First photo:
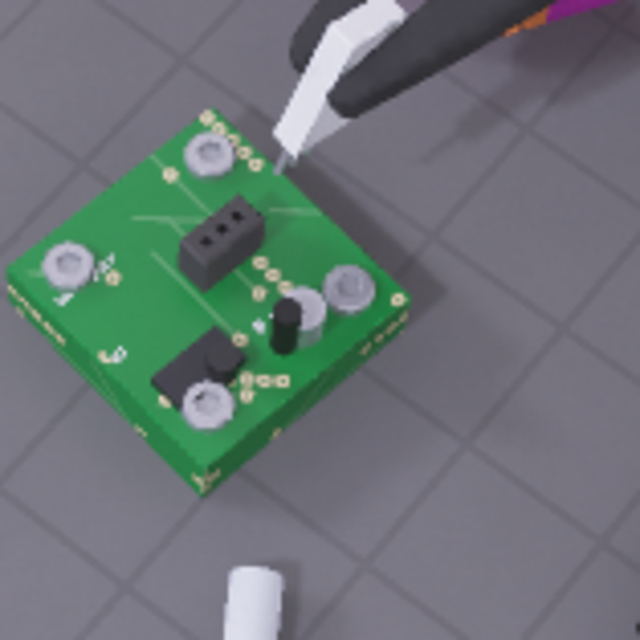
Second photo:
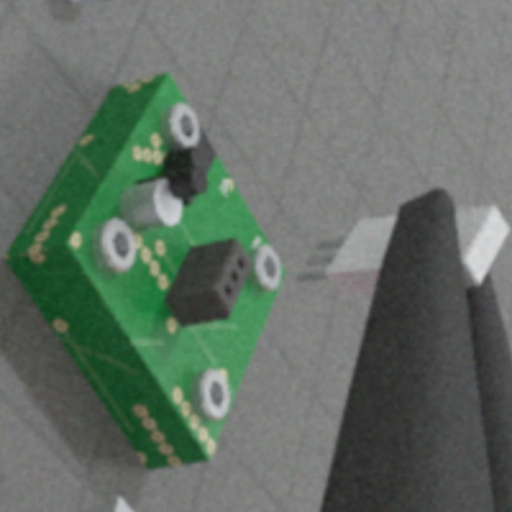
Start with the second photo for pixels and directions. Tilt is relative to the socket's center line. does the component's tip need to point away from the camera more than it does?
no
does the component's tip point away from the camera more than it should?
yes
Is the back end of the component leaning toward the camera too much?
Yes
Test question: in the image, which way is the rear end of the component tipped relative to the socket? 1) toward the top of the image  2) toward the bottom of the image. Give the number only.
2
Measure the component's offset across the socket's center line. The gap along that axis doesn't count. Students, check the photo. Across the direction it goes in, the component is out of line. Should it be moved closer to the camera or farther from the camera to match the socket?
Farther
